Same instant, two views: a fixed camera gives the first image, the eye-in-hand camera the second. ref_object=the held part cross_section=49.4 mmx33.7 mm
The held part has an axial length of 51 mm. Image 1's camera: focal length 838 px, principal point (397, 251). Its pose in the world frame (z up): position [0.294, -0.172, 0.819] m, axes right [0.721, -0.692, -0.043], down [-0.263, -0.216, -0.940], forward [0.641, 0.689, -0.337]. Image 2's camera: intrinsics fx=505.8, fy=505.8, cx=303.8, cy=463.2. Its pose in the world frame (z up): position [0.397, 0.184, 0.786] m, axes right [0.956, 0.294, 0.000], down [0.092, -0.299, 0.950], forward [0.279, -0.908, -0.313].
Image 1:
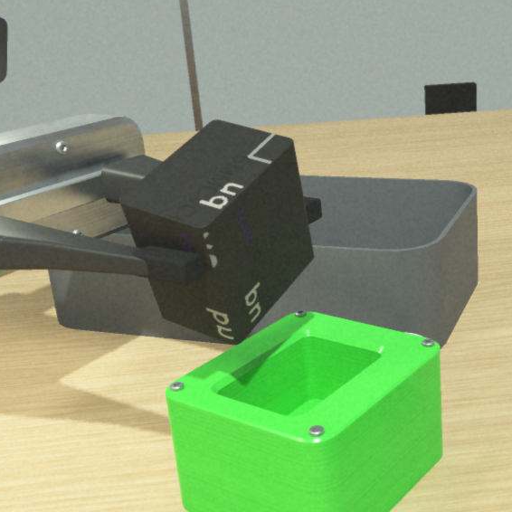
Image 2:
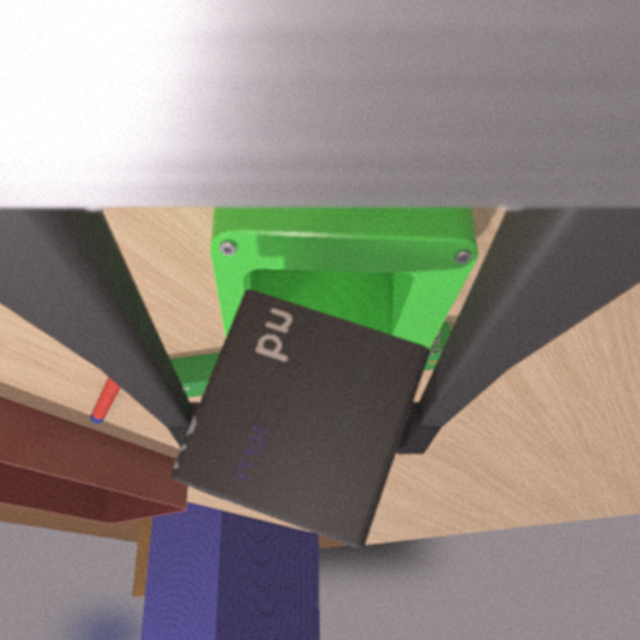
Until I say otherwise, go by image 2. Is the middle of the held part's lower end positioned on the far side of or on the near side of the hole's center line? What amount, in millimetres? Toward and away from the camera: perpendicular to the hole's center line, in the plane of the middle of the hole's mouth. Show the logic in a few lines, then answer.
Image 2: leading end at (334, 343), hole at (328, 311)
Image 1: leading end at (240, 285), hole at (302, 368)
Let g be the gap along the axis, d the offset away from image 2's camera, and s the offset to the right in image 2
s ≈ 1.8 mm
In image 2 it looks 8.7 mm out along the axis: 0.82 g + 0.57 d = 8.7
In image 1 it looks 31.3 mm out along the axis: 0.89 g - 0.26 d + 0.38 s = 31.3
Solving: g = 27.4 mm, d = -24.1 mm
Final answer: near side, 24.1 mm
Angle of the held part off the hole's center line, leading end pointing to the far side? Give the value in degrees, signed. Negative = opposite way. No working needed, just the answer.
-8
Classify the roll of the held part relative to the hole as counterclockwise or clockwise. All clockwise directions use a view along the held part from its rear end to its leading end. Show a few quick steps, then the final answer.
Across its leading end, its midline runs from (252, 316) to (419, 371)
Matched to the hole, that would run from (251, 314) to (418, 372)
So it's rolled about 3° counterclockwise
Final answer: counterclockwise
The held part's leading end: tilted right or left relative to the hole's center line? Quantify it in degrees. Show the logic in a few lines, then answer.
Leading end at (334, 343)
50 mm back along its center line: (272, 512)
If it were straight, that would be at (338, 519)
The difference has a component of 67.7 px left
At about 3.89 px/mm, that's 67.7 / 3.89 = 17.4 mm
Its rear end leans asin(17.4 / 50) = 20° that way, so its leading end points right
Final answer: right, 20°
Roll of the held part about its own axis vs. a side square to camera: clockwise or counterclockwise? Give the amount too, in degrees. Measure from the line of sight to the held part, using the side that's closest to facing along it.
counterclockwise, 6°
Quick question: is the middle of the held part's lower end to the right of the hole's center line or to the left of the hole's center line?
right
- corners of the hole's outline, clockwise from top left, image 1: (211, 388), (306, 330), (385, 349), (296, 415)
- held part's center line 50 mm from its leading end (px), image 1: (209, 171)
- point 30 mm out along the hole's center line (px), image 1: (294, 289)
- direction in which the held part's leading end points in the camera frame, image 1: [0.07, 0.75, 0.66]
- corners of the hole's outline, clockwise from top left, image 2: (248, 272), (417, 278), (392, 341), (253, 338)
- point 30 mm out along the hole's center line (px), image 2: (329, 390)
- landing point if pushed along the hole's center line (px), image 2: (332, 262)
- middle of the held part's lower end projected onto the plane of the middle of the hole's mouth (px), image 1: (248, 355)
